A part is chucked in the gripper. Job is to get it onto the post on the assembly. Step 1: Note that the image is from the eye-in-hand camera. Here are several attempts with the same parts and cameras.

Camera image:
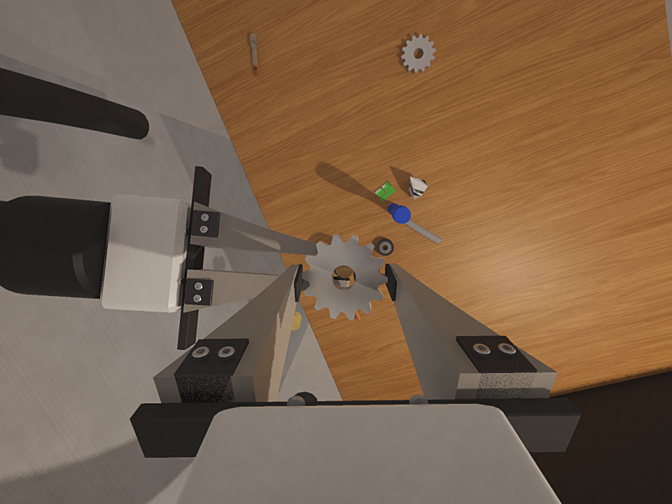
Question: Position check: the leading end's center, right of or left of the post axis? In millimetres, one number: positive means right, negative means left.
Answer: 0.3

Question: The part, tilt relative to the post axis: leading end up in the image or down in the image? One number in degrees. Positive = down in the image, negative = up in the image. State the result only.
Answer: -7
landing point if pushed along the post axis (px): (344, 275)

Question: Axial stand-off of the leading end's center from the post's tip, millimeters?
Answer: Hard to tell from nearly end-on: roughly 0 to 20 mm. A look from the side would settle it.

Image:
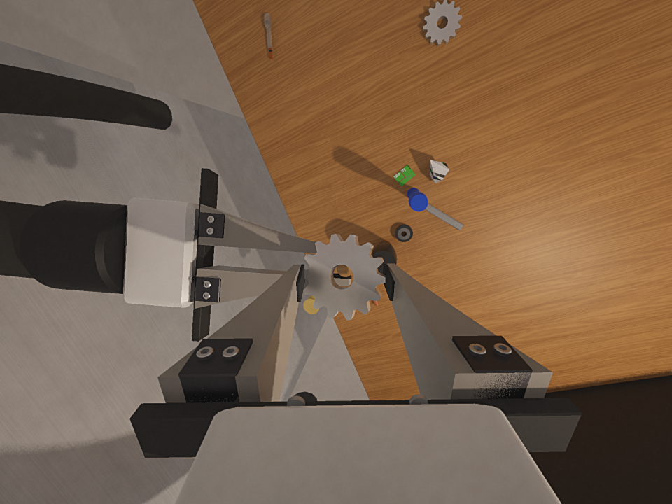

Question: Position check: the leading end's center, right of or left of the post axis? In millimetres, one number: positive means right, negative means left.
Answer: 0.2

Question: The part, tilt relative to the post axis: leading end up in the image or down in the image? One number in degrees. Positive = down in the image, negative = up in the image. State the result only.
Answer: 0
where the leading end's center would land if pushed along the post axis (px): (345, 274)

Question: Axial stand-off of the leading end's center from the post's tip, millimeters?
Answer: Hard to tell from nearly end-on: roughly 1 to 22 mm. A look from the side would settle it.

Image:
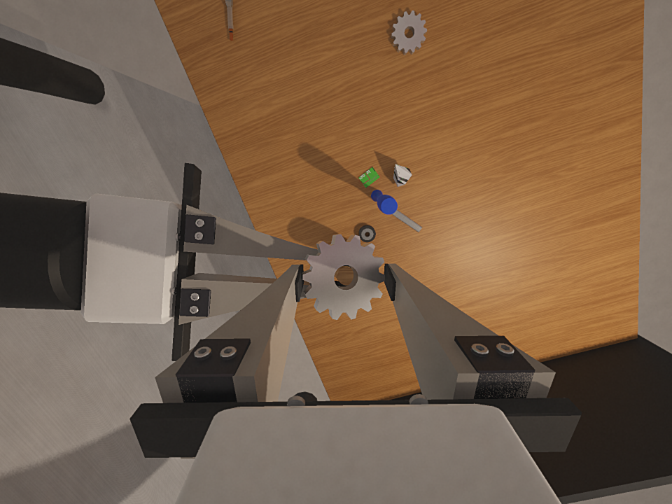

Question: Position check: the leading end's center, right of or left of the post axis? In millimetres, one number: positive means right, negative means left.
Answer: -3.6

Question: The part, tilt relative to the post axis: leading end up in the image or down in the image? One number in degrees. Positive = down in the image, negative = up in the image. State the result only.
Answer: -1
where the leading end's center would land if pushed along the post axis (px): (341, 274)

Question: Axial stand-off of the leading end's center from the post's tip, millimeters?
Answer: Hard to tell from nearly end-on: roughly 0 to 17 mm. A look from the side would settle it.
